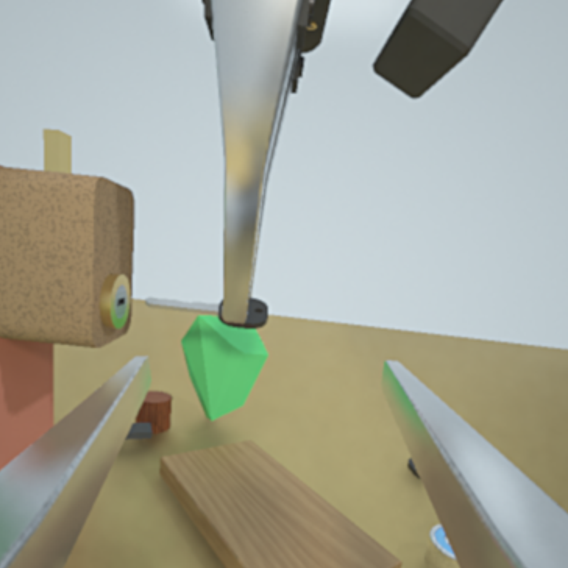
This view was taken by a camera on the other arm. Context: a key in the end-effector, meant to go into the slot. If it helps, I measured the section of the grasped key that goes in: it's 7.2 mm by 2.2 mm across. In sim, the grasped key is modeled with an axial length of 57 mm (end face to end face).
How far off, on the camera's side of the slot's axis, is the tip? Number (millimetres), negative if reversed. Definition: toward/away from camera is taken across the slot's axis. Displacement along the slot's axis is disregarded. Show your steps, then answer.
Tip at (145, 300), slot at (121, 301)
Gap along the axis ≈ 1.1 mm
Pushed straight in, it lands at (143, 300)
Its miss has a component of 21.9 px farther from the camera
Scale that way ≈ 0.77 px/mm
Offset = 21.9 / 0.77 = 28.4 mm
Final answer: -28.4
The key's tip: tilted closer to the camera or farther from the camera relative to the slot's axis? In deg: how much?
3 degrees closer
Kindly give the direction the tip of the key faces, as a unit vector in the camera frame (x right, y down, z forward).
[-0.99, -0.11, -0.04]
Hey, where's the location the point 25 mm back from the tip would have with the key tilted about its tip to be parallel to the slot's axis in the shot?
(199, 306)
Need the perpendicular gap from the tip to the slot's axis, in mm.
28.5
